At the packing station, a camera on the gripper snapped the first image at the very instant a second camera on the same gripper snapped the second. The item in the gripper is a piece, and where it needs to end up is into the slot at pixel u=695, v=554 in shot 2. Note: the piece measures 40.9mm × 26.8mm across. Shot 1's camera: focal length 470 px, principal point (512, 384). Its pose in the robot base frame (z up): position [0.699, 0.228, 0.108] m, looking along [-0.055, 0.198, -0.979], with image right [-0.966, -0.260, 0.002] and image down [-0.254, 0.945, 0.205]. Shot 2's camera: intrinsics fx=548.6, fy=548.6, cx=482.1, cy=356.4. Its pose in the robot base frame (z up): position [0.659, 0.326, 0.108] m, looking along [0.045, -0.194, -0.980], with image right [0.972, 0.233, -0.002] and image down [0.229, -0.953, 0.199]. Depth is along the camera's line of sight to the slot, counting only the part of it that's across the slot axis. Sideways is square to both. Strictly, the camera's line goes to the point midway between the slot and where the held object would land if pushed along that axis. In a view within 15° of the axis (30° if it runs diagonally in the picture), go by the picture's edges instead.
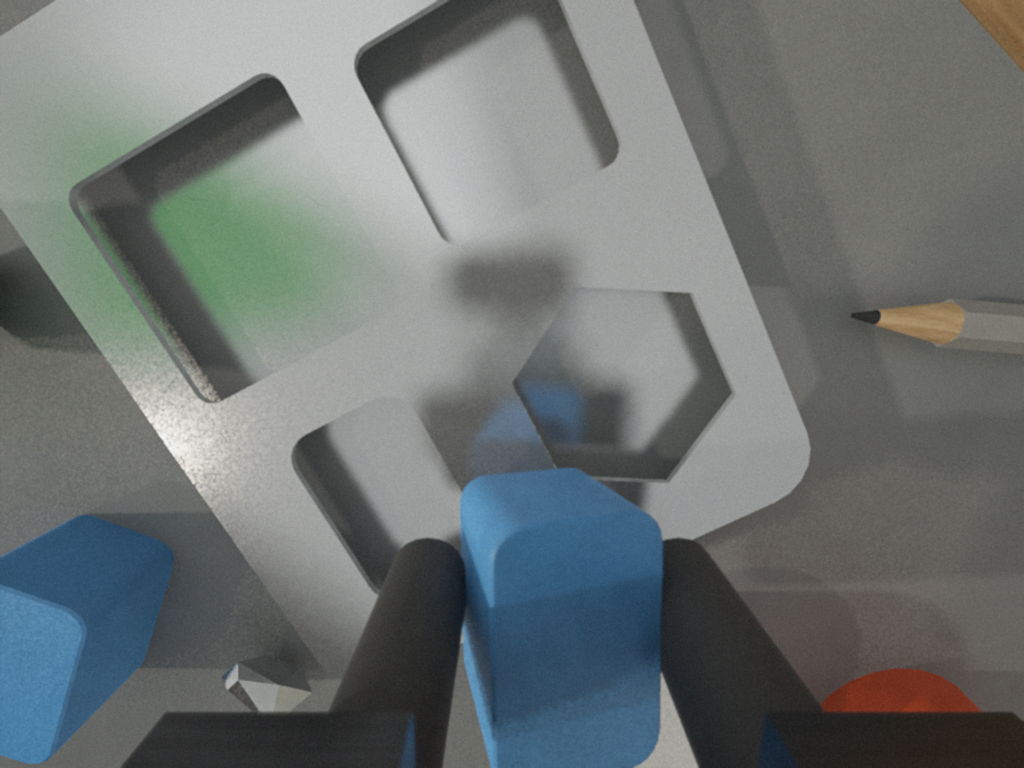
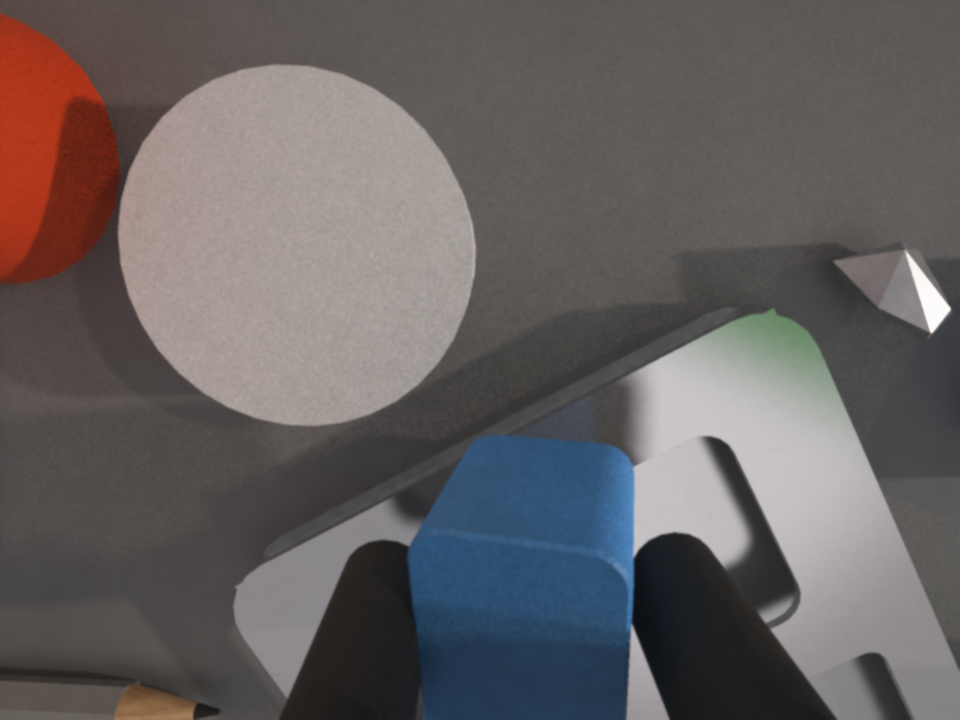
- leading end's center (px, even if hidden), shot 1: (528, 571)
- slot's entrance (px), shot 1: (391, 503)
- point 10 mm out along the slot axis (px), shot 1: (378, 526)
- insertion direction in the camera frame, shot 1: [0.00, -0.21, 0.98]
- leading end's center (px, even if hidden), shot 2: (547, 547)
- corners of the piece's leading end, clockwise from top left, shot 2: (468, 433), (632, 447), (622, 653), (479, 628)
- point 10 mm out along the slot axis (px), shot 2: (717, 586)
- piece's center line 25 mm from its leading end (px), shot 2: (518, 671)
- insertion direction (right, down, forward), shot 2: [0.00, -0.20, 0.98]
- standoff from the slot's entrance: 11 mm
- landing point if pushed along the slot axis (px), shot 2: (541, 514)
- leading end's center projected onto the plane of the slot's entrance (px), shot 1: (526, 541)
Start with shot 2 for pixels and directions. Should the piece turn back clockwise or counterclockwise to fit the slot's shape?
counterclockwise
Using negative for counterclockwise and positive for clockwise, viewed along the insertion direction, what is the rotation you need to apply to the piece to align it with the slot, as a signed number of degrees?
-27°
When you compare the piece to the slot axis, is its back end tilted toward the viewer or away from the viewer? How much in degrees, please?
0°
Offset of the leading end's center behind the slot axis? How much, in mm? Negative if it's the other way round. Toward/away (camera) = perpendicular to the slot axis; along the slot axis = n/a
-20
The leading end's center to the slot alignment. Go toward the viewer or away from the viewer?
away
